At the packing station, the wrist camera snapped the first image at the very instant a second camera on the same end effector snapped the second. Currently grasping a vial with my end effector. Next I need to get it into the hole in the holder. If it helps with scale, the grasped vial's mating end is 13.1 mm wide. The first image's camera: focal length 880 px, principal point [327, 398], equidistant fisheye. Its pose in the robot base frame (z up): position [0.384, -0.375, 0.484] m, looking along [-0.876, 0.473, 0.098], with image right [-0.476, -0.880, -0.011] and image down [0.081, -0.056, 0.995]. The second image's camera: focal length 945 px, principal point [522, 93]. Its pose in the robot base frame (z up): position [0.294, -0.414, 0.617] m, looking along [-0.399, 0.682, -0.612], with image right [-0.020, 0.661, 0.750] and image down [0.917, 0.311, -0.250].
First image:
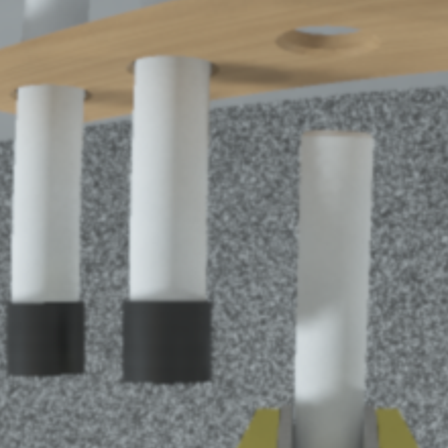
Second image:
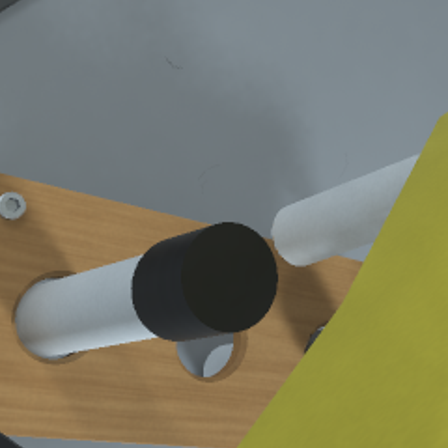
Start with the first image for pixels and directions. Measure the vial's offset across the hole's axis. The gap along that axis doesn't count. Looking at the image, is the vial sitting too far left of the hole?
No
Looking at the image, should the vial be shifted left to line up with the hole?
Yes
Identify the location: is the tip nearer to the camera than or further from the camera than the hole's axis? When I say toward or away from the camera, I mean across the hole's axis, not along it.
Further
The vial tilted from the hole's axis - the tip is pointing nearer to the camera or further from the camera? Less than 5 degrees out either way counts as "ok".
Nearer
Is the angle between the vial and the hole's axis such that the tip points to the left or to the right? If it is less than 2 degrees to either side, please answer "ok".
ok
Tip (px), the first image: [337, 132]
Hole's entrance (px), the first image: [327, 42]
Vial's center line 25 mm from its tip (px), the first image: [333, 268]
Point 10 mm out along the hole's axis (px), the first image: [327, 102]
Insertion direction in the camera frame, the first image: [0.01, -1.00, -0.10]
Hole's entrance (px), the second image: [212, 339]
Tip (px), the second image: [293, 236]
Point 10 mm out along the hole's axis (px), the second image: [240, 335]
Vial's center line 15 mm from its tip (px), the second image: [343, 218]
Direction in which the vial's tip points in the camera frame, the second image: [-0.80, 0.33, 0.51]
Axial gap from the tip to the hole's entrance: 10.0 mm
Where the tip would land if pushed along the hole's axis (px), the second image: [266, 244]
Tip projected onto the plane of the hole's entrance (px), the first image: [337, 80]
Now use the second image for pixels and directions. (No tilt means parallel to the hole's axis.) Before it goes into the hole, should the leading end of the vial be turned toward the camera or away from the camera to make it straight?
away
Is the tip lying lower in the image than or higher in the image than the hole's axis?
Higher
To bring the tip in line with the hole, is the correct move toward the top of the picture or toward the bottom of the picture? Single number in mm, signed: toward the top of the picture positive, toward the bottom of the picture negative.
-17.0
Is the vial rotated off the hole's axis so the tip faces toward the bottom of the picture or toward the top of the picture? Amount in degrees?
4 degrees down
